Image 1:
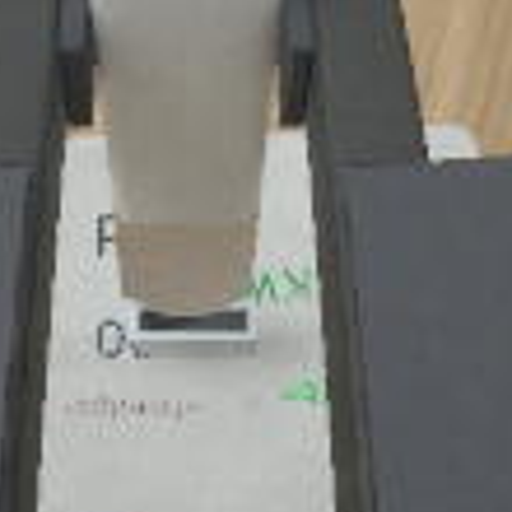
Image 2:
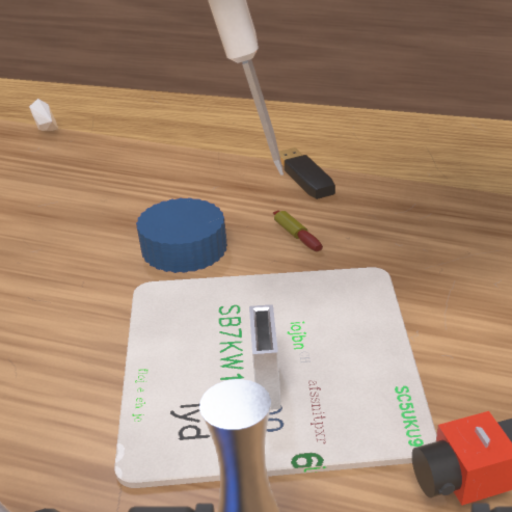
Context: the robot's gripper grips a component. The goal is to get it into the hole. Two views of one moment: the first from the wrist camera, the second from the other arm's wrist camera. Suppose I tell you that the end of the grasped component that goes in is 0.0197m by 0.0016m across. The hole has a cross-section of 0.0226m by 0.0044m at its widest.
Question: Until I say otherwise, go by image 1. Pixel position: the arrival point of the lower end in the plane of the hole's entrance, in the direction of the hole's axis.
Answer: [202, 361]
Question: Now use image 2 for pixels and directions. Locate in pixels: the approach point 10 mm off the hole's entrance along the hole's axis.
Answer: [261, 305]
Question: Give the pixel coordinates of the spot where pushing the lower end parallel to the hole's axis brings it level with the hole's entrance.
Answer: [288, 323]
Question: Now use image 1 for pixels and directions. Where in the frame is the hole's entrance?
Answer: [192, 320]
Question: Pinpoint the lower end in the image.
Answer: [186, 313]
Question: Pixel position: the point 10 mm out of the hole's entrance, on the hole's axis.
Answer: [190, 312]
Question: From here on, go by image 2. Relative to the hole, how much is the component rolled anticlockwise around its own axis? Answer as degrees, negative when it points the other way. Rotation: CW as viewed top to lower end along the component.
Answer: 0.5
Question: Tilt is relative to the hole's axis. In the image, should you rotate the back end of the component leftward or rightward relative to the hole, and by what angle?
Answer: Rightward, 14.0°
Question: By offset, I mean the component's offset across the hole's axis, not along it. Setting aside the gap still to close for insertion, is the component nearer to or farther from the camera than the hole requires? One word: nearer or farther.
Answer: farther
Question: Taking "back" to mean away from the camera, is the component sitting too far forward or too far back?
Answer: too far back
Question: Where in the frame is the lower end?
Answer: [281, 170]
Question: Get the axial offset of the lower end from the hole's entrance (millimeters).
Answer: 59.8 mm
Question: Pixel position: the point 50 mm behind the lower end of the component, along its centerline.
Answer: [228, 2]
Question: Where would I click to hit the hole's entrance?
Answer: [263, 328]
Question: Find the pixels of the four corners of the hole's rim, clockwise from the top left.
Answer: [255, 309], [267, 308], [271, 348], [258, 349]
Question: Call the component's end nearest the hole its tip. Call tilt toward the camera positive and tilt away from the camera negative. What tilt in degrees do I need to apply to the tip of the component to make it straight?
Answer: -2.9°
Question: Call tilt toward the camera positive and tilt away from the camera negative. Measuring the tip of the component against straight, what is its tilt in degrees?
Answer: +2.9°
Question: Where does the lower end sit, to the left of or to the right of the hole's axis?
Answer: Right
